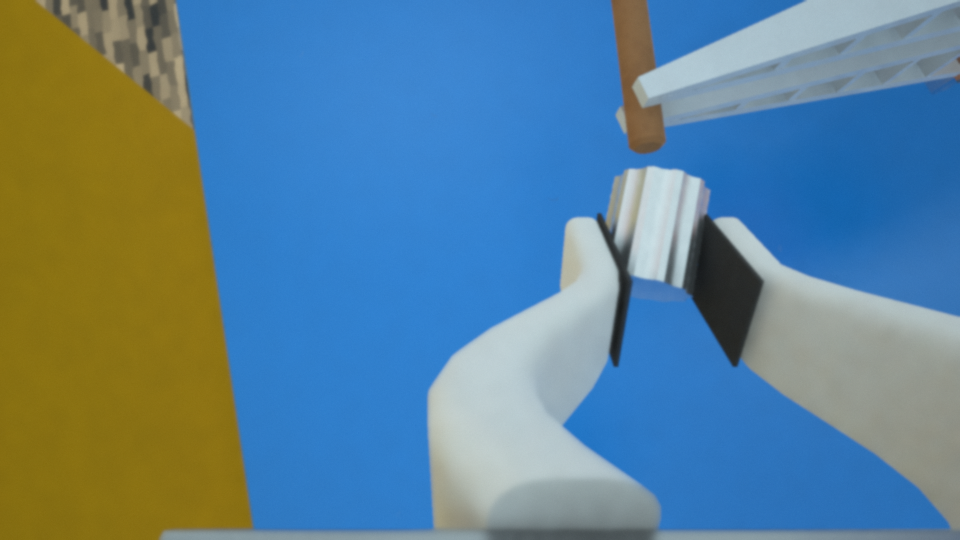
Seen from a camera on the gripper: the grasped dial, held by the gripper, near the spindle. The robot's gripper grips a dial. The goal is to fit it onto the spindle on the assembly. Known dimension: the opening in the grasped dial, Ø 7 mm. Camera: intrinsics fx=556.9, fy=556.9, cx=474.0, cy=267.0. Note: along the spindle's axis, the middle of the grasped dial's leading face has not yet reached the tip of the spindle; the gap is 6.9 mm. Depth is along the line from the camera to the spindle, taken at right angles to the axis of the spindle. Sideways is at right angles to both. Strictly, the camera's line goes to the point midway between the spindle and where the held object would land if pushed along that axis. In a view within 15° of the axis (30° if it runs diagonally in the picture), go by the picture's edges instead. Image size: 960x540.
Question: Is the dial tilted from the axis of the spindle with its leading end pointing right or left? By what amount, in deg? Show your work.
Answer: Leading end at [660, 187]
10 mm back along its center line: [651, 237]
If it were straight, that would be at [667, 238]
The difference has a component of 16.0 px left
At about 5.76 px/mm, that's 16.0 / 5.76 = 2.8 mm
Its tail end leans asin(2.8 / 10) = 16° that way, so its leading end points right
So: Right, 16°
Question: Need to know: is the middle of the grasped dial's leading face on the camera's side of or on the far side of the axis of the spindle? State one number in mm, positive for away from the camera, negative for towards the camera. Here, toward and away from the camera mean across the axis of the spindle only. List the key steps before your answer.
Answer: Leading end at [660, 187], spindle at [647, 148]
Gap along the axis ≈ 6.9 mm
Pushed straight on, it lands at [656, 153]
Its miss has a component of 6.3 px away from the camera
Scale that way ≈ 2.11 px/mm
Offset = 6.3 / 2.11 = 3.0 mm
So: 3.0
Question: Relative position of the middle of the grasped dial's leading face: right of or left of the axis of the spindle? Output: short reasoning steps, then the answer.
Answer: Leading end at [660, 187], spindle at [647, 148]
Gap along the axis ≈ 6.9 mm
Pushed straight on, it lands at [656, 153]
Its miss has a component of 7.6 px right
Scale that way ≈ 5.64 px/mm
Offset = 7.6 / 5.64 = 1.3 mm
So: Right
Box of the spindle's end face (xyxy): [634, 142, 661, 153]
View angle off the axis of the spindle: 67°
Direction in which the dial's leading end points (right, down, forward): [0.24, -0.95, 0.20]
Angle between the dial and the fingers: 49°
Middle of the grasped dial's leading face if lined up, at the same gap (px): [652, 183]
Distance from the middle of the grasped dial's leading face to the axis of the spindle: 3.3 mm
